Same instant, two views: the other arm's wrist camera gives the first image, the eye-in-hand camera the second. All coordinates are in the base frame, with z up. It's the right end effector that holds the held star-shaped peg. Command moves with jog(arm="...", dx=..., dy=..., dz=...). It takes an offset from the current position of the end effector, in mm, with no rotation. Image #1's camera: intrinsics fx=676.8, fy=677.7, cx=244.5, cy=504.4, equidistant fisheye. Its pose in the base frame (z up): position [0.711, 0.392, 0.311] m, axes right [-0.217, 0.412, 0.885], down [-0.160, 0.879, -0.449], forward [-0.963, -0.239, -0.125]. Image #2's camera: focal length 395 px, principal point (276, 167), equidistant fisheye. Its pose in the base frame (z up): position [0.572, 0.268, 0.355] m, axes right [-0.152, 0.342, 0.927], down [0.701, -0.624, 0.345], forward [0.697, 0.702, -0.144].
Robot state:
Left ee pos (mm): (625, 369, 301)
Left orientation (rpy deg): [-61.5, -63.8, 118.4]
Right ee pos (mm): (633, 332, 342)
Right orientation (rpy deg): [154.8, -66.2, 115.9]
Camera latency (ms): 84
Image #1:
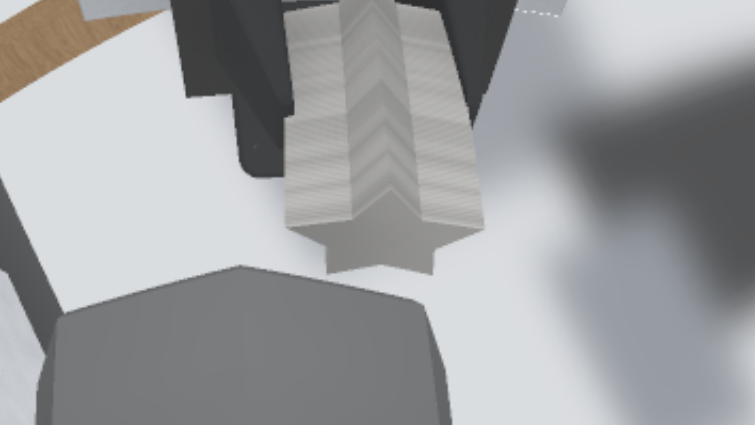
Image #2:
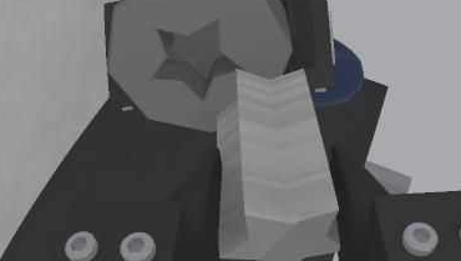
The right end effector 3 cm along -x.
jog(arm="right", dx=-30, dy=0, dz=0)
